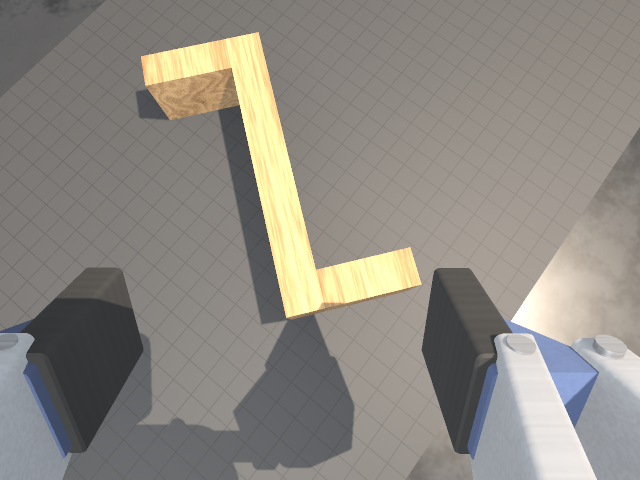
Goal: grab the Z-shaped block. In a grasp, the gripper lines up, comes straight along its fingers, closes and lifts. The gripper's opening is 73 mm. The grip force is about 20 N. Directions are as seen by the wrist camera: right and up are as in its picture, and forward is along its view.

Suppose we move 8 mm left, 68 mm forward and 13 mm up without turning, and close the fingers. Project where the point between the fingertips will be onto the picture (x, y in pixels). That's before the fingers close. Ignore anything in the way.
[277, 250]

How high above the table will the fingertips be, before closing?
14 mm

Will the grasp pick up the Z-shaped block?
No

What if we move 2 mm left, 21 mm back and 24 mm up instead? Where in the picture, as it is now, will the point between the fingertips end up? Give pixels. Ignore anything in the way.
[260, 208]

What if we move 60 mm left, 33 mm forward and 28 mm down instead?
[109, 378]

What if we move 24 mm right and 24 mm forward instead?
[363, 297]

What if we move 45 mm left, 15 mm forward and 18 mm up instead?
[128, 240]

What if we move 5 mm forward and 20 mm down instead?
[282, 383]

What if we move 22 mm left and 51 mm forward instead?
[236, 287]

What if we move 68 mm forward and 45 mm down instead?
[296, 387]

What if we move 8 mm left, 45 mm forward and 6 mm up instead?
[269, 271]
